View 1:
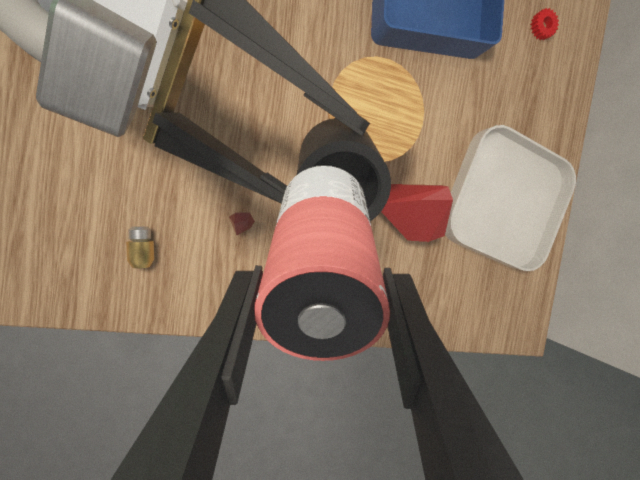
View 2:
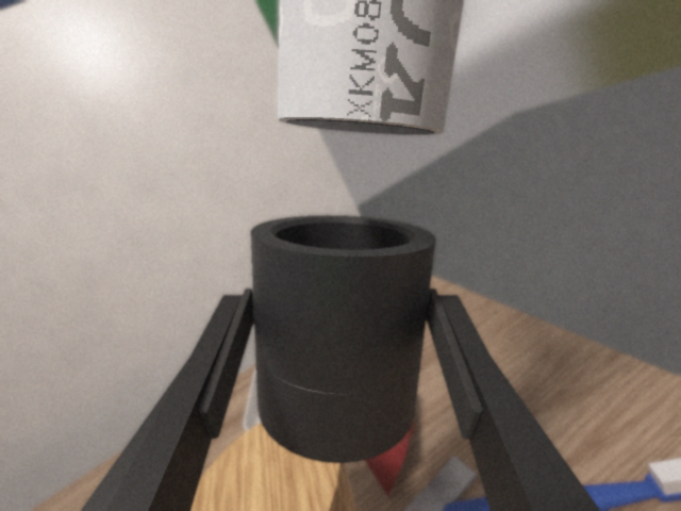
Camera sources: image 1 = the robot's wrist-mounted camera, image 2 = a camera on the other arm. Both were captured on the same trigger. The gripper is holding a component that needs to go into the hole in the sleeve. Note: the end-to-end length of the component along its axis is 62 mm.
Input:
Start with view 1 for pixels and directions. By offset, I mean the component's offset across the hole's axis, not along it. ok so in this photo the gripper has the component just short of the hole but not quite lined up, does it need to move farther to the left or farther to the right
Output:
farther to the right
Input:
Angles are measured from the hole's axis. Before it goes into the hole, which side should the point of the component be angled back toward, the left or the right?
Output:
It should be angled back toward the left.
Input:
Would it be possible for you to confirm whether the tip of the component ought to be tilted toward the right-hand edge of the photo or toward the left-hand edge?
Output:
It ought to be tilted toward the left-hand edge.
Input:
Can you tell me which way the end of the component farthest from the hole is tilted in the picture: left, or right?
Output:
Left
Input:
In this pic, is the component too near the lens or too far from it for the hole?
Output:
Too near
